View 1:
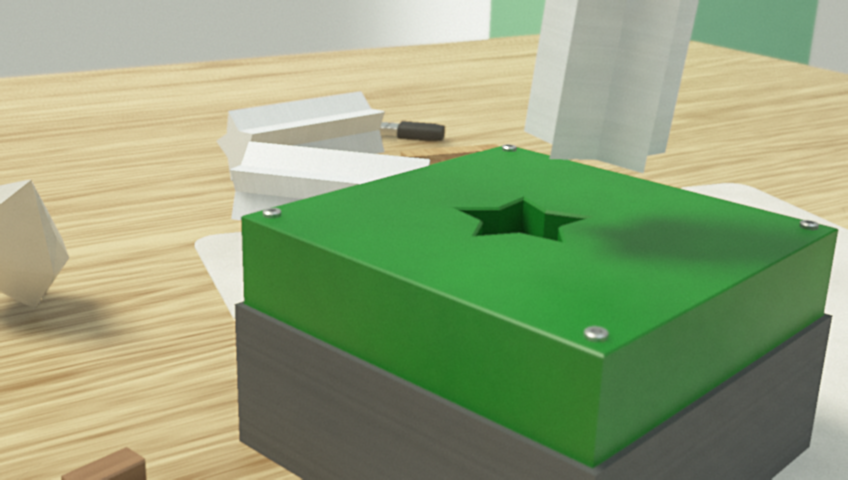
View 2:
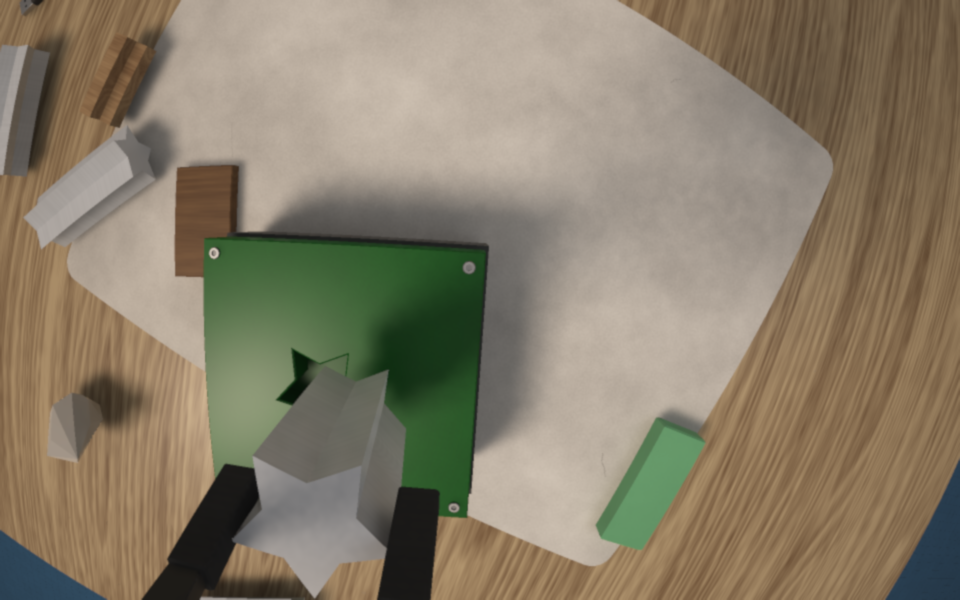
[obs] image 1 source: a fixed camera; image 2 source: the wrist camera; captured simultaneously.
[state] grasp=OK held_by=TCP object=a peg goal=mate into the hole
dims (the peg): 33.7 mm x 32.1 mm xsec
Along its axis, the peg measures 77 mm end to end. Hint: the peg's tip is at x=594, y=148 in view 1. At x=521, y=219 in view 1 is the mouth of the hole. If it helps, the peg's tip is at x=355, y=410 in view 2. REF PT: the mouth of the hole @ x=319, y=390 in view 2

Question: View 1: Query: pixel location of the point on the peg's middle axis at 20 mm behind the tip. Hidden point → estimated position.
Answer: x=611, y=64
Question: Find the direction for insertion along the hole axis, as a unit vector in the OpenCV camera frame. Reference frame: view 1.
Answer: [-0.03, 0.94, 0.34]
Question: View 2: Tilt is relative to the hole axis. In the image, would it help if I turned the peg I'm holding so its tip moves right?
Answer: Yes
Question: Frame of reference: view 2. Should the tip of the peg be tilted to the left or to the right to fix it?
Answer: The tip should be tilted to the right.
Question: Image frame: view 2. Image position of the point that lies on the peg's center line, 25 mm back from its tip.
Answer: x=345, y=436
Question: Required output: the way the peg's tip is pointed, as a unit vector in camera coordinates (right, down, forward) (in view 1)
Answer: [-0.12, 0.92, 0.37]
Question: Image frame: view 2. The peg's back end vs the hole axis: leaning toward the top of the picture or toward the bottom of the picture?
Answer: up
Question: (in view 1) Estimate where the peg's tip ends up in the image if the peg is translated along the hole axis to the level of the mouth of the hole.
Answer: x=587, y=236
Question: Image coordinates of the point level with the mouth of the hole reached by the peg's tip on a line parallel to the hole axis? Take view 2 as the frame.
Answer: x=368, y=390
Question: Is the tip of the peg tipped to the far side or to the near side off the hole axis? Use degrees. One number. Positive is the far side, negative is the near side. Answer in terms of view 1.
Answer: +1
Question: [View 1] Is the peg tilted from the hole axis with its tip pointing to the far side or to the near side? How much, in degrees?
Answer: 1° to the far side
